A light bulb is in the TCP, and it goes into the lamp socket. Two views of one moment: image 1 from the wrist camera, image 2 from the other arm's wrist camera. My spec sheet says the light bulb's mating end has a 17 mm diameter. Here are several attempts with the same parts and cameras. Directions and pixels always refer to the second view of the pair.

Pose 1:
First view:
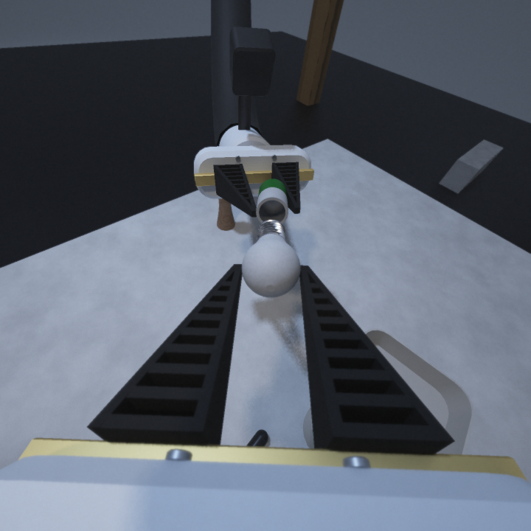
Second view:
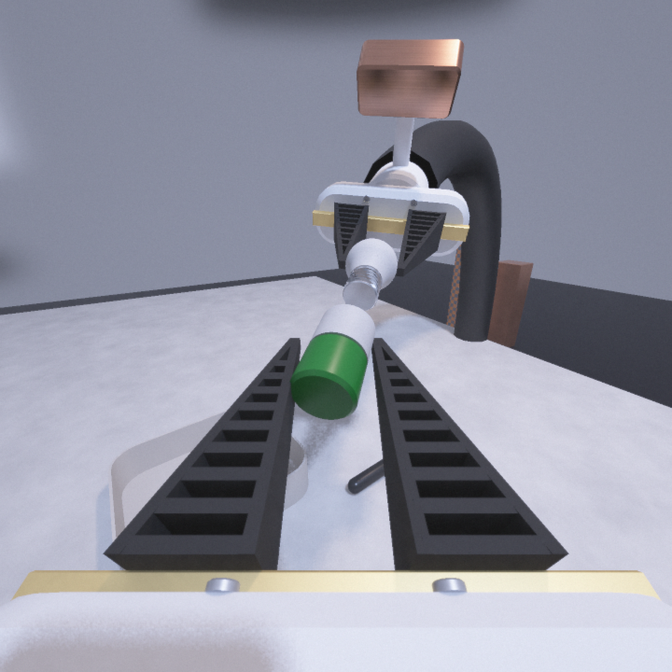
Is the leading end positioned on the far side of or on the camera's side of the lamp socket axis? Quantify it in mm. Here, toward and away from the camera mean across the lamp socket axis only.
0.0 mm
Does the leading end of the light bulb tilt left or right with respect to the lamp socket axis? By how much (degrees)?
0°
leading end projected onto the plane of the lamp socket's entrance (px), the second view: (347, 328)

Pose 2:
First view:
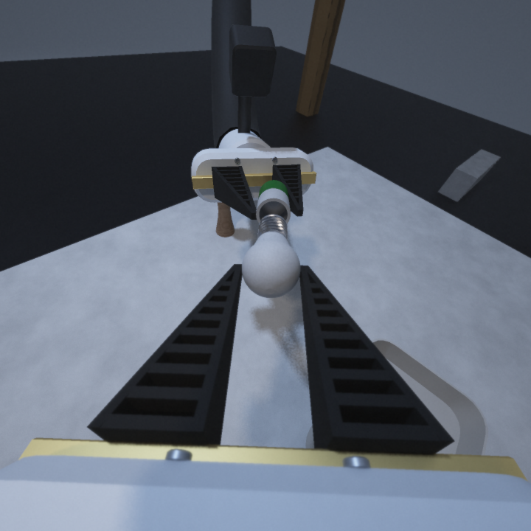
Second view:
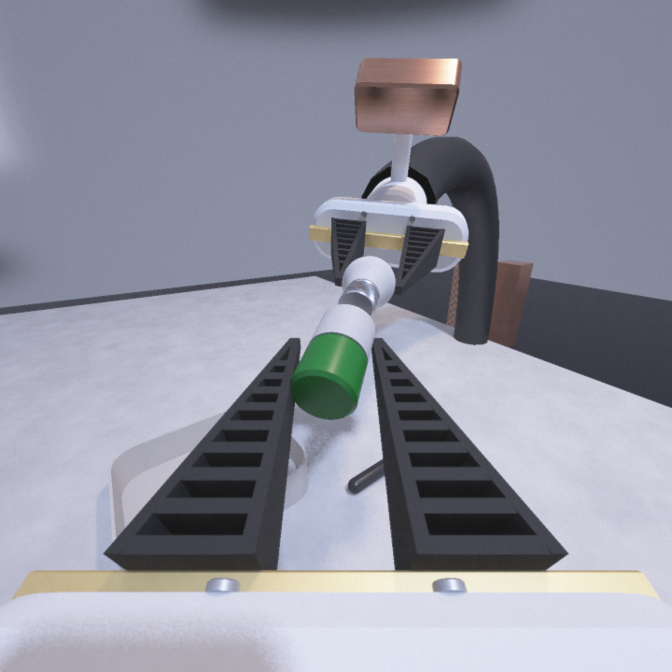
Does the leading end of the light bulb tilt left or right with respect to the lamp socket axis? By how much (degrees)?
left, 3°
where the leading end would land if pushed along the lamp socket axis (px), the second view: (348, 328)
